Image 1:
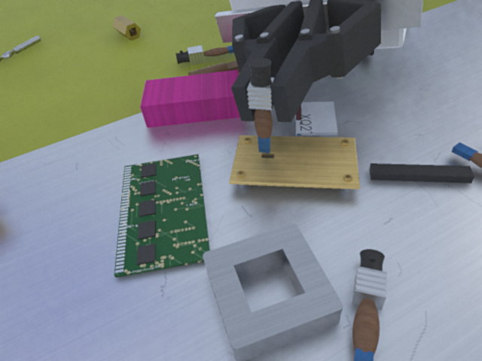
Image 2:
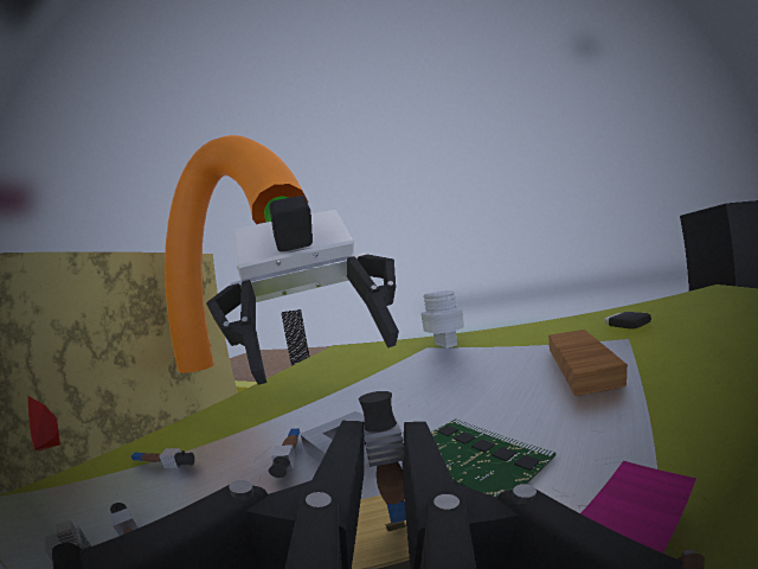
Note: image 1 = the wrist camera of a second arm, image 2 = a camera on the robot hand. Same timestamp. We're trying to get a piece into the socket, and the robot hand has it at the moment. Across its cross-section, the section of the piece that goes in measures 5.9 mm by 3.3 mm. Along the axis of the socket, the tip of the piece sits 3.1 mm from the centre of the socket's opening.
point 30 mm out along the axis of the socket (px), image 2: [382, 463]
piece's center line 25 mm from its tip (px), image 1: [262, 111]
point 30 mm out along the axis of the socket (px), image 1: [265, 108]
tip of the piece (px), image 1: [264, 150]
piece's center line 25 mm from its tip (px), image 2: [388, 467]
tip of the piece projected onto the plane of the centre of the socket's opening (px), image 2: [399, 524]
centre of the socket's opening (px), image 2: [395, 525]
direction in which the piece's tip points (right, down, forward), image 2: [0.16, 0.99, 0.00]
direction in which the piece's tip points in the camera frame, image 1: [0.08, 0.71, 0.70]
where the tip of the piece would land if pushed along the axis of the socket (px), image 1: [265, 155]
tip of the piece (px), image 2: [398, 519]
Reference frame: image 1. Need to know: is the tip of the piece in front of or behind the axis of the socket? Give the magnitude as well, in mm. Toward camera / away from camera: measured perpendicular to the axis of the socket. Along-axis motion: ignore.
0.2 mm behind
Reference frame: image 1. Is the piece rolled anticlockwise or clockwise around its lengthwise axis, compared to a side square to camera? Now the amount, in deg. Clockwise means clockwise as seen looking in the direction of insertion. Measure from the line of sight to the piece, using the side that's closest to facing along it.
Unclear from this view: probably between 32° clockwise and 1° anticlockwise. I'd look again from closer, or from another side.
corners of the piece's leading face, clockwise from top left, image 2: [389, 517], [405, 514], [407, 520], [391, 523]
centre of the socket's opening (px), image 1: [267, 155]
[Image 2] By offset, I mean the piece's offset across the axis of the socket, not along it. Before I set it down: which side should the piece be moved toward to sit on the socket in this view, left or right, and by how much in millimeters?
Left, 1.5 millimeters
